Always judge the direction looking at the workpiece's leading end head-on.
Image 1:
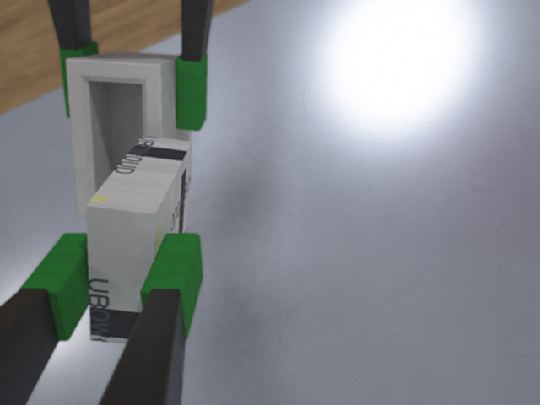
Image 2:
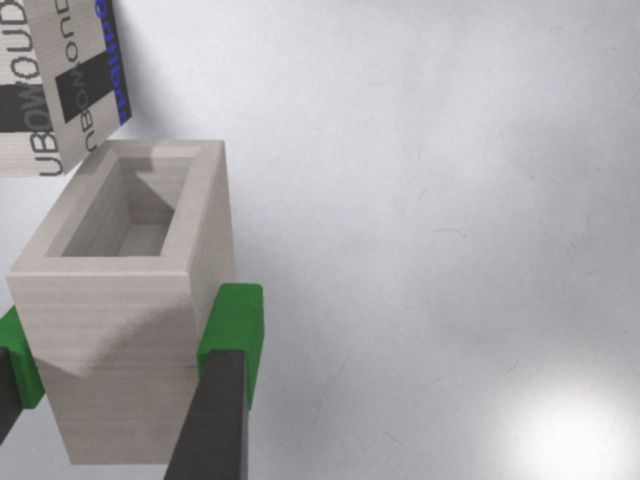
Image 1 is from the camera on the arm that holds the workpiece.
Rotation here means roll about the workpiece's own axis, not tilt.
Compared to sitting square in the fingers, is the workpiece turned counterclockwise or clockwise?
counterclockwise
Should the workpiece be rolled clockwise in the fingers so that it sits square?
yes
